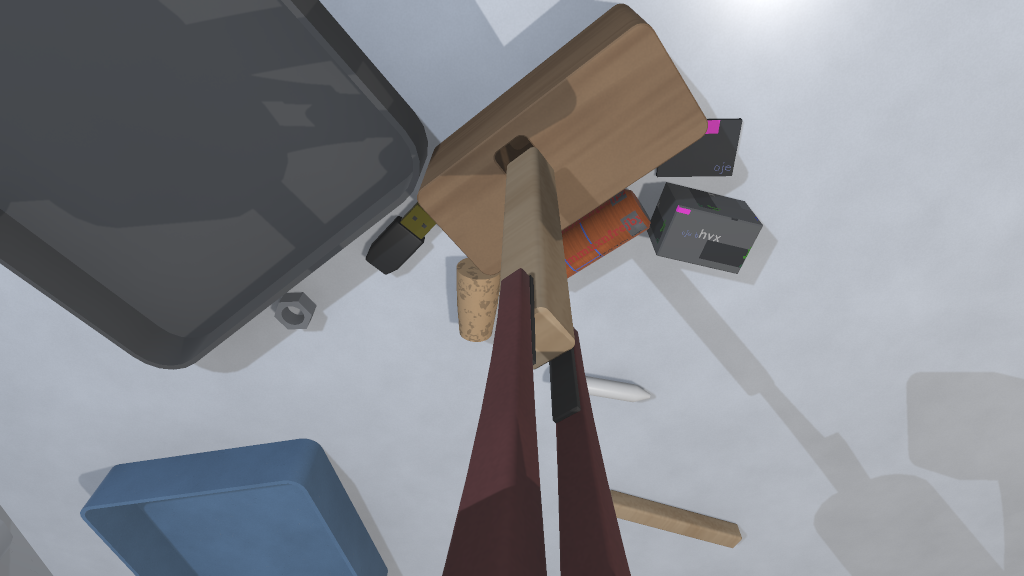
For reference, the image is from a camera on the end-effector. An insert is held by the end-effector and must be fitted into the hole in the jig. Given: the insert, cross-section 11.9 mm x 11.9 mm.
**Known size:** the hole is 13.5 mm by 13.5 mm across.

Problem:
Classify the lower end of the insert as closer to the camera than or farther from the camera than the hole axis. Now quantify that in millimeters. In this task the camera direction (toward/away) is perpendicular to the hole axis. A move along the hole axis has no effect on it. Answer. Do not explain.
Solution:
2.6 mm closer
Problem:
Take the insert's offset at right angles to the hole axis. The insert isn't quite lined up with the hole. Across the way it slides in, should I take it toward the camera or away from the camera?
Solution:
away
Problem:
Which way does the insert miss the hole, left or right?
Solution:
right
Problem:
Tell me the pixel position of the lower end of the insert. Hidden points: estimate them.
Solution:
(530, 169)
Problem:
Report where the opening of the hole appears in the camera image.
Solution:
(519, 160)
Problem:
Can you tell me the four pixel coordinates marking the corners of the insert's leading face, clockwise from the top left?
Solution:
(507, 166), (534, 146), (553, 172), (527, 191)
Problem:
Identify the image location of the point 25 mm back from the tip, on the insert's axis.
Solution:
(531, 201)
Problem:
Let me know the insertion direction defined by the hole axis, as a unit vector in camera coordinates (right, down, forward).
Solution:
[0.01, -0.55, 0.84]
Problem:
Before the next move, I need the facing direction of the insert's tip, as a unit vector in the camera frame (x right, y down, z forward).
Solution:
[0.01, -0.54, 0.84]
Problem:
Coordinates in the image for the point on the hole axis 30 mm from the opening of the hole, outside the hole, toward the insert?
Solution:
(518, 195)
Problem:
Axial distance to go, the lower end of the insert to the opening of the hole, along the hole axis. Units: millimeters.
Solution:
15.5 mm
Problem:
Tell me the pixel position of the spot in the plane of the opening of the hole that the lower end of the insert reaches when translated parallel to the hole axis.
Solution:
(530, 152)
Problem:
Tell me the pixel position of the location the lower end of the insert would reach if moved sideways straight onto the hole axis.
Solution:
(519, 177)
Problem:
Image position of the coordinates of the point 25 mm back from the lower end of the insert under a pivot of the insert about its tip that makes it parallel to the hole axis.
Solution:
(531, 201)
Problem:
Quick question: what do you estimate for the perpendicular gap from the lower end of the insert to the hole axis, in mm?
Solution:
4.5
